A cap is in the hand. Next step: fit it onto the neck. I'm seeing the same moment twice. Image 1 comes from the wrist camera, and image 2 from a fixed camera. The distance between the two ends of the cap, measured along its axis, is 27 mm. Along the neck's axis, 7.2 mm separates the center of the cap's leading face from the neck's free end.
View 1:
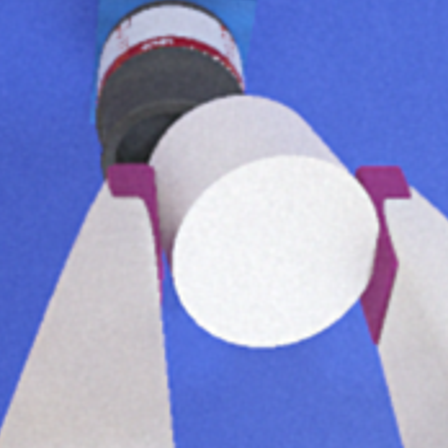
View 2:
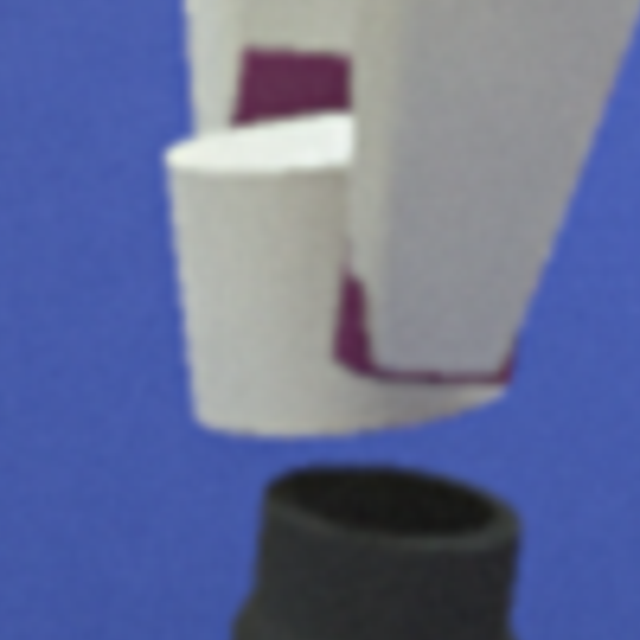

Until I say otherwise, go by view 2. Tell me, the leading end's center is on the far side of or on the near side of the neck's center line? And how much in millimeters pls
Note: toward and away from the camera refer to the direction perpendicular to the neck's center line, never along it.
Far side, 9.3 mm
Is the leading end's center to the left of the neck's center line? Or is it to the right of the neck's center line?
Left
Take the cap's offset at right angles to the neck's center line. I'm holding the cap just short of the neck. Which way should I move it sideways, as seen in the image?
Right.
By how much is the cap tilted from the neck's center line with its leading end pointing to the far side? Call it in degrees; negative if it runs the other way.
-4.5
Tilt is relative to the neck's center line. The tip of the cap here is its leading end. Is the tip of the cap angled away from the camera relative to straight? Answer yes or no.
no
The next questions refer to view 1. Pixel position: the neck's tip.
(173, 165)
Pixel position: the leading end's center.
(235, 183)
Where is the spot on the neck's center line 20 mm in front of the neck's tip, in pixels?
(175, 230)
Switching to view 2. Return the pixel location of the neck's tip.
(392, 502)
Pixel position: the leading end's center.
(351, 401)
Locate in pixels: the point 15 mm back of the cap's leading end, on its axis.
(335, 256)
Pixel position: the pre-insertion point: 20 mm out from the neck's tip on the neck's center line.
(414, 310)
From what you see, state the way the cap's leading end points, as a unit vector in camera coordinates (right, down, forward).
[0.11, 0.99, 0.07]
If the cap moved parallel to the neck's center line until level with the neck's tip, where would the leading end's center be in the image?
(343, 468)
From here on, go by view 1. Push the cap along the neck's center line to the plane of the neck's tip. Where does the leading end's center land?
(232, 161)
